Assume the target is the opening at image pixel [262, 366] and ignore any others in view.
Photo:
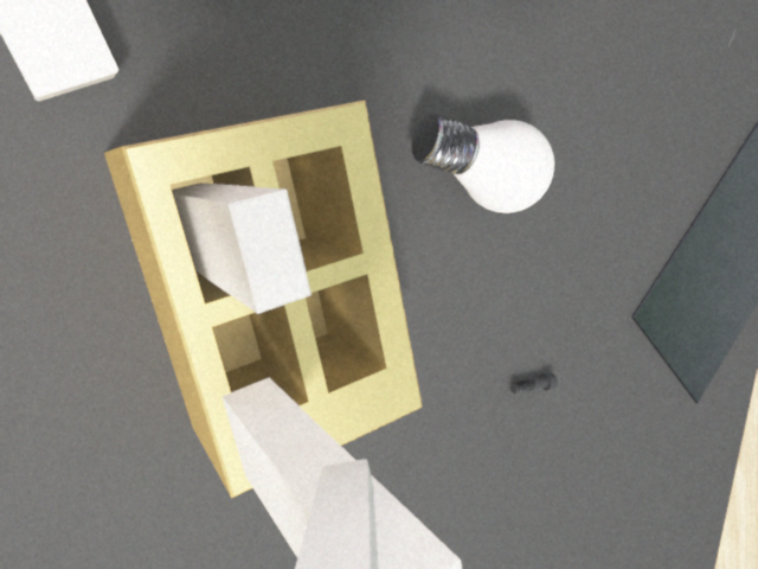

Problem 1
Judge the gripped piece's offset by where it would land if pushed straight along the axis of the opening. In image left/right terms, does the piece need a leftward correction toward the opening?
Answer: No
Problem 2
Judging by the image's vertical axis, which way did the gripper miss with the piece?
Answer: Down
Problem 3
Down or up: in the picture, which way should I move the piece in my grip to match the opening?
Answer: up
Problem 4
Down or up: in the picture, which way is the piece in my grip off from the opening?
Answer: down
